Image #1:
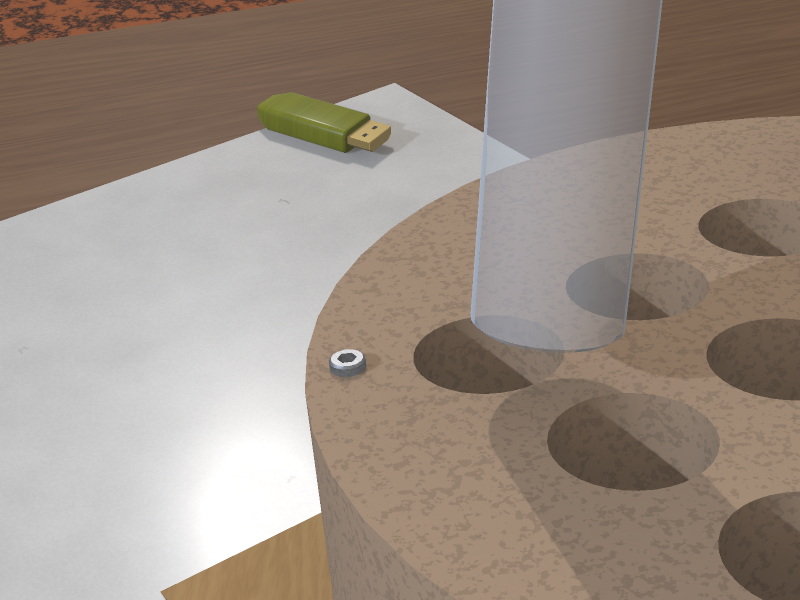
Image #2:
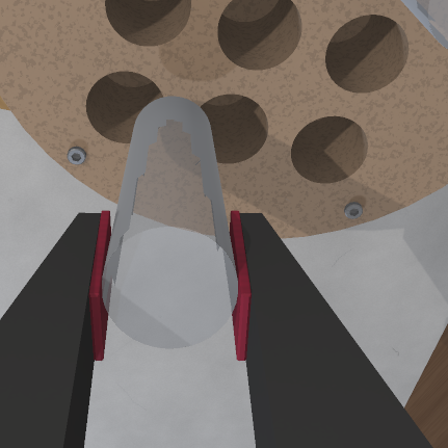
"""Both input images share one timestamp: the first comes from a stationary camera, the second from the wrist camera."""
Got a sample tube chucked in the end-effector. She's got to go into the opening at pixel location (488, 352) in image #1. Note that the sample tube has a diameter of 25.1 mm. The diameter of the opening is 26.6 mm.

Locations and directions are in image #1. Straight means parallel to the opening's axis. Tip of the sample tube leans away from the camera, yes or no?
No
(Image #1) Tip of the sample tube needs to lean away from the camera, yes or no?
Yes
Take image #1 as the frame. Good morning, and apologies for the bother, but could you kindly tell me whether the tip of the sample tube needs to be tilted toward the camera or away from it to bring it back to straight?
Away
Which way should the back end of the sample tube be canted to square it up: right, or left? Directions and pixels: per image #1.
It should be canted left.
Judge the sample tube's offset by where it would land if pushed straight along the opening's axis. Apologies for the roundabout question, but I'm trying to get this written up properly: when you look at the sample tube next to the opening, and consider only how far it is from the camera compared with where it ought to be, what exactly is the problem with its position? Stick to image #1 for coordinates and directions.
It's too close to the camera
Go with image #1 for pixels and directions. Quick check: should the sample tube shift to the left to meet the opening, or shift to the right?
It should shift to the left.
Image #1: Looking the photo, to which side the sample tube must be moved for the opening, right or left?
Left
